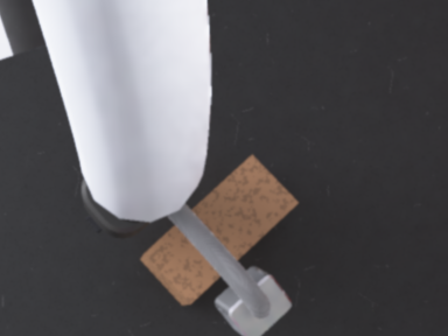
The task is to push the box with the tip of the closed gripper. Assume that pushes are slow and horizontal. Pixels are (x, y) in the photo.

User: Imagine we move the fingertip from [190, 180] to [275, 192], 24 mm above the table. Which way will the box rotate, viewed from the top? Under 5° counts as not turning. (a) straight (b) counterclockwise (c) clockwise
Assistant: c
